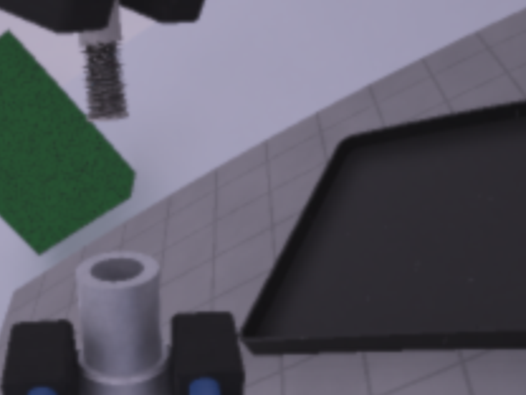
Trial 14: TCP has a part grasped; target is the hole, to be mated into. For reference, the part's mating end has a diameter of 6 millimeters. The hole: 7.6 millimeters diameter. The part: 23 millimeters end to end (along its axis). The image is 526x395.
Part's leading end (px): (108, 118)
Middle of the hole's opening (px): (117, 269)
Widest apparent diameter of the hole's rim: 54 px
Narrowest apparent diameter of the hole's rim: 24 px
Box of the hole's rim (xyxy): [90, 257, 144, 281]
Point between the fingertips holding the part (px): (98, 10)
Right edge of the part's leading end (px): (129, 116)
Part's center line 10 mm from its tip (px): (101, 47)
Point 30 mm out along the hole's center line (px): (103, 56)
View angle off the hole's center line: 64°
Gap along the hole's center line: 20 mm
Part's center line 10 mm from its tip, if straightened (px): (104, 48)
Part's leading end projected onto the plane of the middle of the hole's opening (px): (116, 248)
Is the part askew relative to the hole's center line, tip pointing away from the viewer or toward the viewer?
Toward
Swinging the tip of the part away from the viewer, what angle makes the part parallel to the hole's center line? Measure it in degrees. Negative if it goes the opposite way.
9
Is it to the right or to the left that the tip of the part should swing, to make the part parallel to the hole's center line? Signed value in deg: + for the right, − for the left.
-2
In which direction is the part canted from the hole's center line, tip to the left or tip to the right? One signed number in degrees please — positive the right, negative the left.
2
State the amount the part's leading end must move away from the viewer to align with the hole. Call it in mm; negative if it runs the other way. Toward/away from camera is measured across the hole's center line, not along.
-7
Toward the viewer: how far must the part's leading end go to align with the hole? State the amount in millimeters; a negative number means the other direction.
7
